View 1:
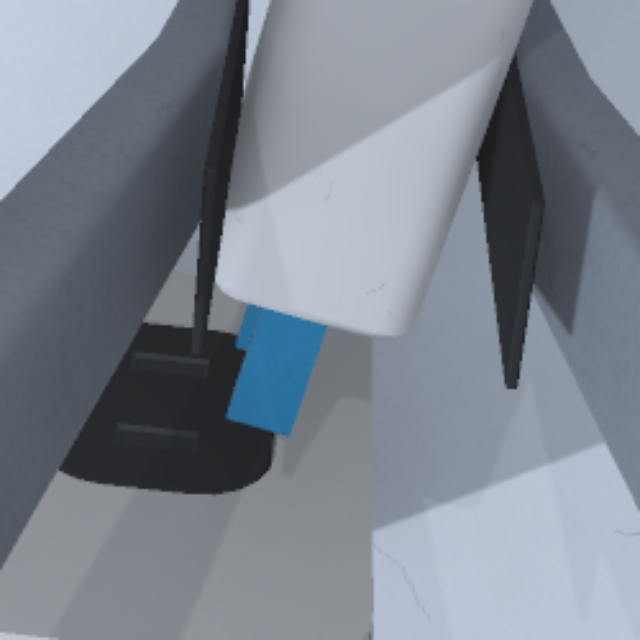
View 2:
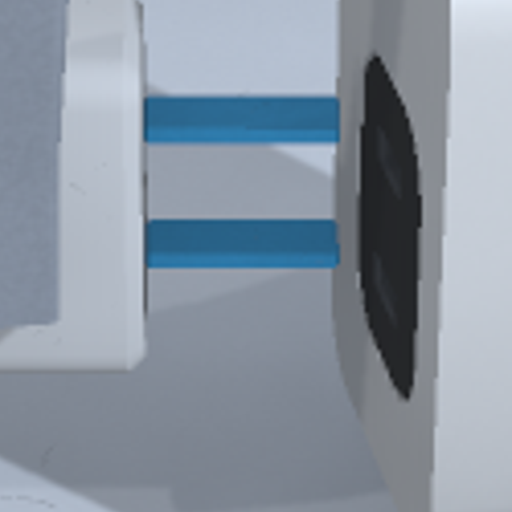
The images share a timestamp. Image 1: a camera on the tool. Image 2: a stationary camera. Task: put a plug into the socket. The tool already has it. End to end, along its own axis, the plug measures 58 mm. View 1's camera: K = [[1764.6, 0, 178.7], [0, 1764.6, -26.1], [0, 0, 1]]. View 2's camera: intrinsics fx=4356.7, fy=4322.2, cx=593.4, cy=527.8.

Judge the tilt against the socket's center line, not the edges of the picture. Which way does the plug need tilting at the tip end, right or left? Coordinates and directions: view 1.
Right
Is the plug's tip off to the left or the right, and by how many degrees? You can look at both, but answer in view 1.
The left, 11°
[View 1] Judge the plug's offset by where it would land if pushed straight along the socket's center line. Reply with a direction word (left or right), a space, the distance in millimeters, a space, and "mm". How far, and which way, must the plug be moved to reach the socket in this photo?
left 10 mm
